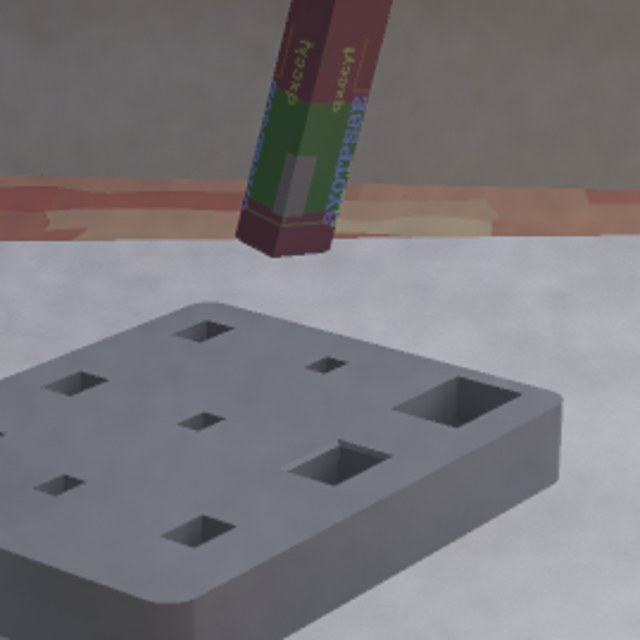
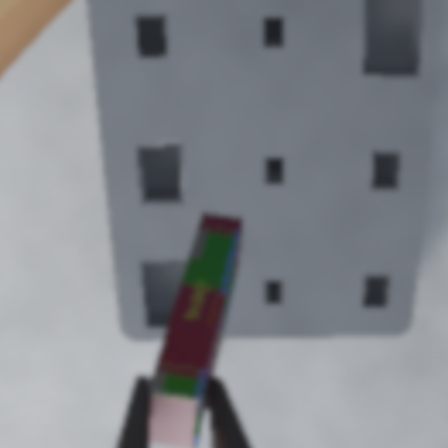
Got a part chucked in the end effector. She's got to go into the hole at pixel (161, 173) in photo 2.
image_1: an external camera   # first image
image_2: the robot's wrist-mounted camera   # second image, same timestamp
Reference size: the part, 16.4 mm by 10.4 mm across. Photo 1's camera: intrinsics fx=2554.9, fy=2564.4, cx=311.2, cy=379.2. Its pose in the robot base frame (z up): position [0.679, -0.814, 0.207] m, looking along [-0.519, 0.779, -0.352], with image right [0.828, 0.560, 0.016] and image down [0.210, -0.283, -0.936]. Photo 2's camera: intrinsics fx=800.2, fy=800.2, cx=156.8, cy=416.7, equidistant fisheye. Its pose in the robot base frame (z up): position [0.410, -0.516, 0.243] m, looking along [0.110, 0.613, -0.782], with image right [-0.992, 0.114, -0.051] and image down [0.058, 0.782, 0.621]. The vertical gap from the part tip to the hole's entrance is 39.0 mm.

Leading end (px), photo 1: (281, 247)
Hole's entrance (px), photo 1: (336, 462)
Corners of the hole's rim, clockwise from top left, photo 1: (283, 468), (338, 441), (387, 456), (333, 483)
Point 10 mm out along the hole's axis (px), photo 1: (337, 413)
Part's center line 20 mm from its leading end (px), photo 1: (305, 149)
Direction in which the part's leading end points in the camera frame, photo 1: [-0.23, 0.91, 0.33]
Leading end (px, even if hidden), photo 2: (221, 239)
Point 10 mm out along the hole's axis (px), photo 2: (159, 185)
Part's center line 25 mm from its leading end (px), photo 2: (205, 299)
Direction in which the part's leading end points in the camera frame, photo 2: [0.21, -0.72, 0.66]
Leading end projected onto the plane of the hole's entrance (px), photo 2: (218, 184)
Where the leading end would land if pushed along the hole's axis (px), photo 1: (279, 435)

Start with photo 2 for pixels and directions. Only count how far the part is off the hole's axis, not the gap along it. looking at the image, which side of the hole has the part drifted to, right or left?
right

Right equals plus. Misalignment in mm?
17.3 mm

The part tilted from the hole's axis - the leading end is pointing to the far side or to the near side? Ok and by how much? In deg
9° to the near side

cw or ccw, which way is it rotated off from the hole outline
cw

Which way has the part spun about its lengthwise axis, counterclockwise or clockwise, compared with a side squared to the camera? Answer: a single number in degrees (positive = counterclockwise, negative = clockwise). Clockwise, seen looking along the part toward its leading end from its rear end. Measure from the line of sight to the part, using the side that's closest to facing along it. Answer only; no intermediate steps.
8

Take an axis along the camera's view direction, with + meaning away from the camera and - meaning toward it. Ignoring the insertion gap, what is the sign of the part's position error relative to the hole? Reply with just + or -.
+

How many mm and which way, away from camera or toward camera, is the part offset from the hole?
2.6 mm away from the camera.

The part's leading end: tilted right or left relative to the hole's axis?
Right

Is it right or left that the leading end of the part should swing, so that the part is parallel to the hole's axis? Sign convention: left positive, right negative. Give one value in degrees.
9

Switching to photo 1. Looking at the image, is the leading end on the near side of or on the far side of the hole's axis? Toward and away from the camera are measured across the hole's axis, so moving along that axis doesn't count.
Far side

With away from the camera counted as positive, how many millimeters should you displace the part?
-13.4 mm
